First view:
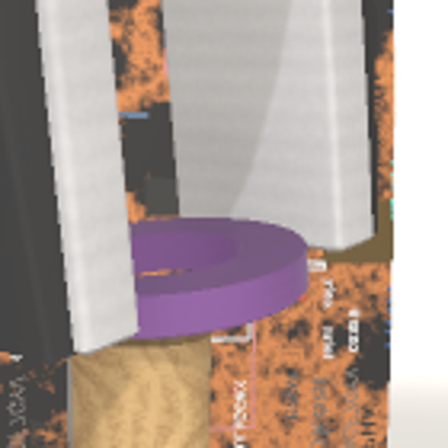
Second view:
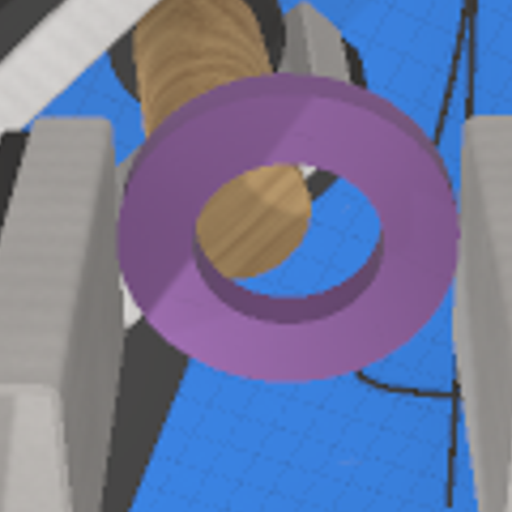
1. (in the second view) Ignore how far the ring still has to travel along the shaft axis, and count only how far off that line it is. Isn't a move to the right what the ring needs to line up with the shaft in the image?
No

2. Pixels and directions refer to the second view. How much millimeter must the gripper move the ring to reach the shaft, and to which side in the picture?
4.5 mm to the left

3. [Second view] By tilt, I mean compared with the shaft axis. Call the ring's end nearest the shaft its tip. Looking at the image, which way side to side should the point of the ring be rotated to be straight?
Left

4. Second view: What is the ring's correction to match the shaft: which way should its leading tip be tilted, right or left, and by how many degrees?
Left, 8 degrees

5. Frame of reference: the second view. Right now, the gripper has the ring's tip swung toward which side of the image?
Right
